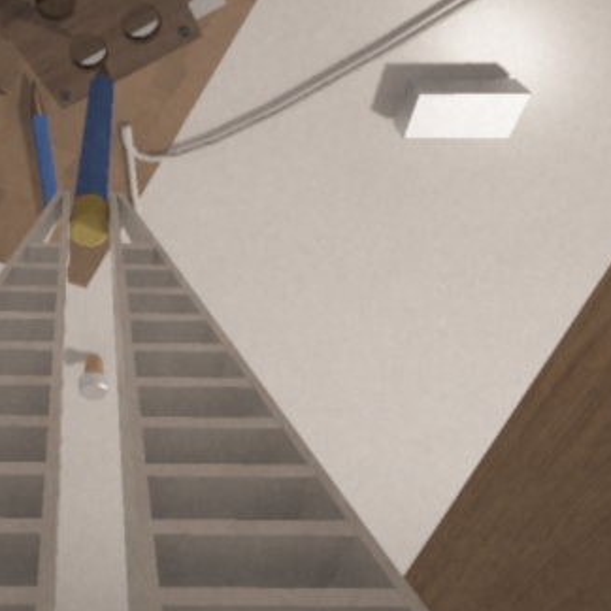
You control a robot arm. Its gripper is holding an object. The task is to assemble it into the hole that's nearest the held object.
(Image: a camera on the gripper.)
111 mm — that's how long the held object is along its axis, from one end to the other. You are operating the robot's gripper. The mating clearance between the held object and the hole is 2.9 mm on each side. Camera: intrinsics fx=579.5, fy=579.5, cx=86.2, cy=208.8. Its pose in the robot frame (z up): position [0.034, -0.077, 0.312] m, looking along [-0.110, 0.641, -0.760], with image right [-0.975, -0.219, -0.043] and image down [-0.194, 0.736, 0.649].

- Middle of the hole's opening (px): [86, 53]
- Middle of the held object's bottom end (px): [104, 64]
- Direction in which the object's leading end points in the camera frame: [0.06, -0.59, 0.80]
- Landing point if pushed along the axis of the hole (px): [104, 53]
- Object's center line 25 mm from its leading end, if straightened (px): [103, 94]
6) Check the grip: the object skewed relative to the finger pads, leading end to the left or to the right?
Right
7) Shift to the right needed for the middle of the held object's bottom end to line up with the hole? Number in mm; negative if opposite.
-7.8
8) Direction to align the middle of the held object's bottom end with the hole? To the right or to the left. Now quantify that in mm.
7.8 mm left
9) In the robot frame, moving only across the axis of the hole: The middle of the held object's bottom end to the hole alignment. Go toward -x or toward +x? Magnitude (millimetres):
7.5 mm +x
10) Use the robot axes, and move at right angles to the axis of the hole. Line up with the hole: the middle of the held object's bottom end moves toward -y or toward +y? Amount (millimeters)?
2.1 mm +y
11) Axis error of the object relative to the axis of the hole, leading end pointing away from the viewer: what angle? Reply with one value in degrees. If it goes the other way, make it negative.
+4
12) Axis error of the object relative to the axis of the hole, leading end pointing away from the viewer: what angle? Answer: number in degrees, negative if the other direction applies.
+4
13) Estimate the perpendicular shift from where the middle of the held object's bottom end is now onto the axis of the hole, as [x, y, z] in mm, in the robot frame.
[7.5, 2.1, 0.0]
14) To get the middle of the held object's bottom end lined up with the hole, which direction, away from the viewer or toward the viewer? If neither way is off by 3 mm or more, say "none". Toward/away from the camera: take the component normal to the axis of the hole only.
none
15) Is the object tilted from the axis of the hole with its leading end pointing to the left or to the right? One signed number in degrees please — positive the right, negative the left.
+1
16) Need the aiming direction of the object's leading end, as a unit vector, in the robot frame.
[-0.03, 0.06, -1.00]
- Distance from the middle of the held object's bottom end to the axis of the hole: 7.8 mm
